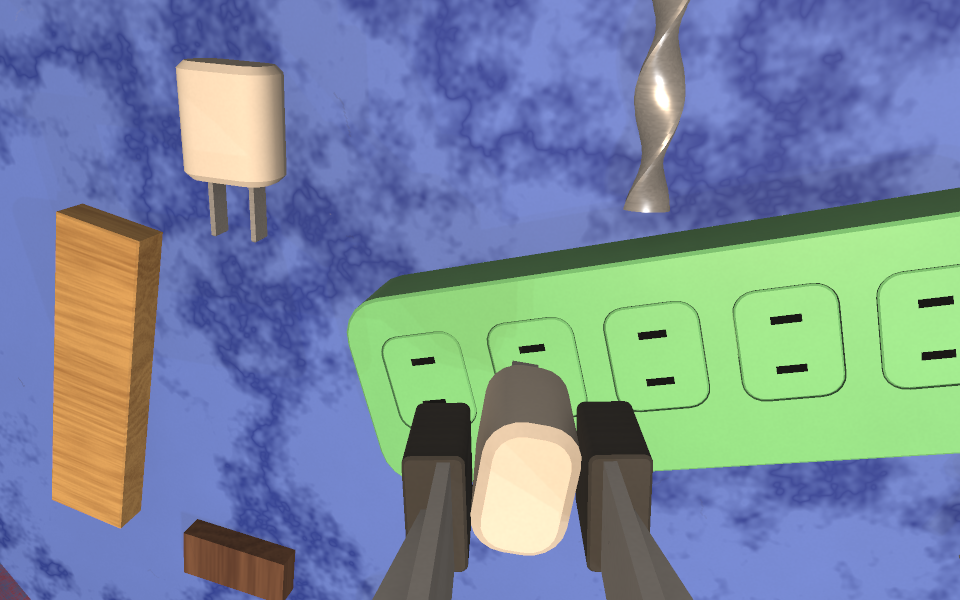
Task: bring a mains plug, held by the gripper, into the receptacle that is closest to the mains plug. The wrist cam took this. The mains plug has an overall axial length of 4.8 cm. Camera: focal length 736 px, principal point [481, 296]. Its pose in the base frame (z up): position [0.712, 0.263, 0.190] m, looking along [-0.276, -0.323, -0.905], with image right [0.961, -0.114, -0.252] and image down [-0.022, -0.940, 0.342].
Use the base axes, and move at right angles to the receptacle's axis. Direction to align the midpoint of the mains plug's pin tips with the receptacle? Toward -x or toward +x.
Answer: +x
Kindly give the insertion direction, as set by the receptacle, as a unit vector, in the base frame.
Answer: [0.00, 0.00, -1.00]
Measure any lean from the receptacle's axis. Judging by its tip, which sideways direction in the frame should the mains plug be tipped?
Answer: Right
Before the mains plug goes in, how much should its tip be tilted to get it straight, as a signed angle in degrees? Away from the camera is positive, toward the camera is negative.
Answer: -8°
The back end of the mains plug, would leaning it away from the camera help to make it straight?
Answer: Yes
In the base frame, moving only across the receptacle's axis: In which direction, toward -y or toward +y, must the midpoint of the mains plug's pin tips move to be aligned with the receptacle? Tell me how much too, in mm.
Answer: -y, 1.3 mm
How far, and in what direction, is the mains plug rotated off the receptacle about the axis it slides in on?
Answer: 23 degrees clockwise
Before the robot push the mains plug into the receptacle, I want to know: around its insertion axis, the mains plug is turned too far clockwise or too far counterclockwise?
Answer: Too far clockwise
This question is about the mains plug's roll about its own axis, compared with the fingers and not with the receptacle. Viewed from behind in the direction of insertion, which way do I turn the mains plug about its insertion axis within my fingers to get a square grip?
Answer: Anticlockwise
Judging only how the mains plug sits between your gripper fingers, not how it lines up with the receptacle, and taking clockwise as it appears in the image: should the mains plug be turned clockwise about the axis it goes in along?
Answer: No
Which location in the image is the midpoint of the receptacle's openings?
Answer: [536, 371]
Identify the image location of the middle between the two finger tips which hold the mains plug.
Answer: [523, 453]
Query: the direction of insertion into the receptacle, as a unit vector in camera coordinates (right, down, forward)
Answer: [0.25, -0.34, 0.91]
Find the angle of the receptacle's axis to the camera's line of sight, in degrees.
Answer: 28 degrees
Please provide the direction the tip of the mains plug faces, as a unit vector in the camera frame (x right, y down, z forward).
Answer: [0.03, -0.28, 0.96]
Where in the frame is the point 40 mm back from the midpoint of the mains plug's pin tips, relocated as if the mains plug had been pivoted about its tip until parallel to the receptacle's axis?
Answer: [478, 482]
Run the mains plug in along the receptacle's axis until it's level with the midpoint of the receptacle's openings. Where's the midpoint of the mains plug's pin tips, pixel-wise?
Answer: [530, 366]
